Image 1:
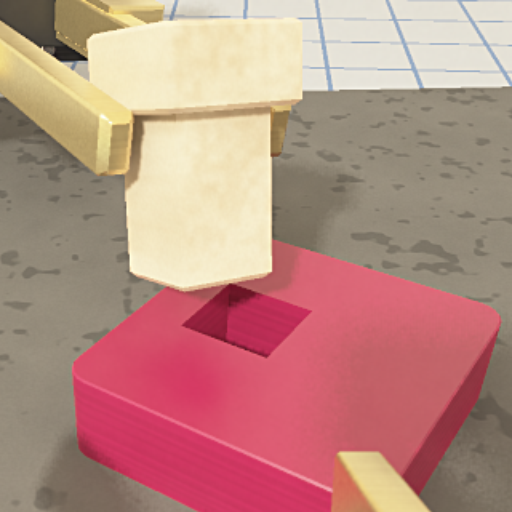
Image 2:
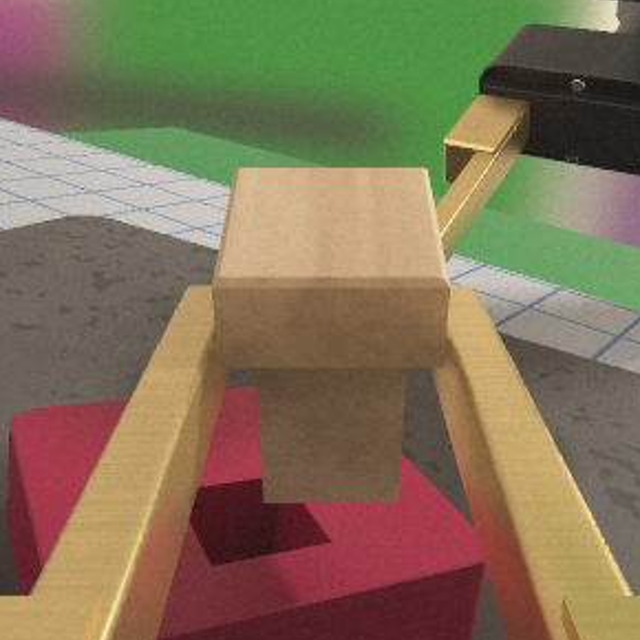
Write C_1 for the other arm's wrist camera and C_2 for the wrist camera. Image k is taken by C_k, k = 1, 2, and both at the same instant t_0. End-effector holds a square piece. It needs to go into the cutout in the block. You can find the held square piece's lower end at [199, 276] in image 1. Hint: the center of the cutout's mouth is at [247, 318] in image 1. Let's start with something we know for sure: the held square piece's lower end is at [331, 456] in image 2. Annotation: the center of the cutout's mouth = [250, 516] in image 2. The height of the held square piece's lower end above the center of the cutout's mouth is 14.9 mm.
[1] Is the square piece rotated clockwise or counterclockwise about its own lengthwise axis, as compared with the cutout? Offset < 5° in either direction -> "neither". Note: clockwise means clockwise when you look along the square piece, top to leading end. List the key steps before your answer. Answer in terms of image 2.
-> Across its leading end, its midline runs from [275, 456] to [386, 456]
Matched to the cutout, that would run from [279, 475] to [380, 437]
So it's rolled about 25° clockwise
Answer: Clockwise
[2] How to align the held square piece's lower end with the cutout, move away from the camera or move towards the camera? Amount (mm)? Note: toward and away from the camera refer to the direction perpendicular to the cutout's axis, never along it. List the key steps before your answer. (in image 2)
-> Image 2: leading end at [331, 456], cutout at [250, 516]
Image 1: leading end at [199, 276], cutout at [247, 318]
Let g be the gap along the axis, d the offset away from image 2's camera, and s the offset to the right in image 2
s ≈ 13.2 mm
In image 2 it looks 11.5 mm out along the axis: 0.82 g + 0.57 d - 0.03 s = 11.5
In image 1 it looks 8.4 mm out along the axis: 0.83 g - 0.46 d - 0.32 s = 8.4
Solving: g = 14.9 mm, d = -0.6 mm
Answer: Away, 0.6 mm
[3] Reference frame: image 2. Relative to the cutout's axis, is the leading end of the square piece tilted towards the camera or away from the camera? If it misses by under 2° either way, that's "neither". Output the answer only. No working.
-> Away
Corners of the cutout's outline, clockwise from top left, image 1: [180, 325], [229, 282], [312, 310], [266, 358]
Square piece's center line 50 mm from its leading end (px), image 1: [190, 34]
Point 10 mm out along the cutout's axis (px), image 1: [250, 282]
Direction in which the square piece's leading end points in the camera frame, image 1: [0.06, 0.94, 0.32]
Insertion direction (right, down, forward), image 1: [0.02, 0.78, 0.62]
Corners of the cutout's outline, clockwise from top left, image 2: [173, 491], [282, 474], [332, 542], [211, 566]
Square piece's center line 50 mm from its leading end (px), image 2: [331, 225]
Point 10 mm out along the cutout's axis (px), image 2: [256, 468]
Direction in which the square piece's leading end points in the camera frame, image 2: [0.00, 0.84, 0.55]
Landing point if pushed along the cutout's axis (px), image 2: [320, 527]
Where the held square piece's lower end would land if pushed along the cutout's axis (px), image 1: [197, 331]
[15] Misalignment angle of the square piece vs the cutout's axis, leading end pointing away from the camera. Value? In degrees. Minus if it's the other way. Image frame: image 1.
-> -19
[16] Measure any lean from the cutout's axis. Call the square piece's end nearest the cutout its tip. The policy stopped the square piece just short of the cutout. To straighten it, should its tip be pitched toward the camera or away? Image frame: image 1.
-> Its tip should be pitched away from the camera.
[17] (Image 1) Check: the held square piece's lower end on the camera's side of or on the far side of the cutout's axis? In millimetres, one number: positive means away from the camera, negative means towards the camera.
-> -6.7
